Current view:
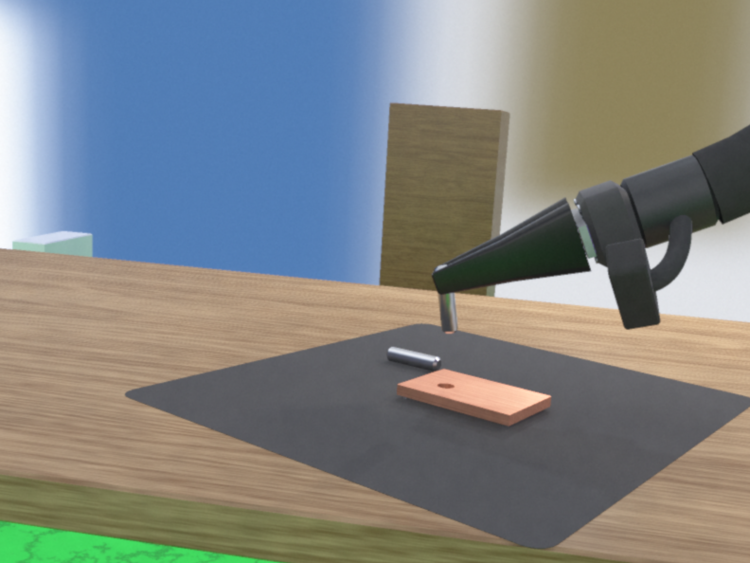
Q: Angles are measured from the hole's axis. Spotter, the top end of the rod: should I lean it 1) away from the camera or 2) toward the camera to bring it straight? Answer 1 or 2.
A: 1

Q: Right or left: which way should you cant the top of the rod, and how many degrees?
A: Right, 10 degrees

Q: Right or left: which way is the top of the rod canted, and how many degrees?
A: Left, 10 degrees

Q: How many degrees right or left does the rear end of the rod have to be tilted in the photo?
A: 10° right.
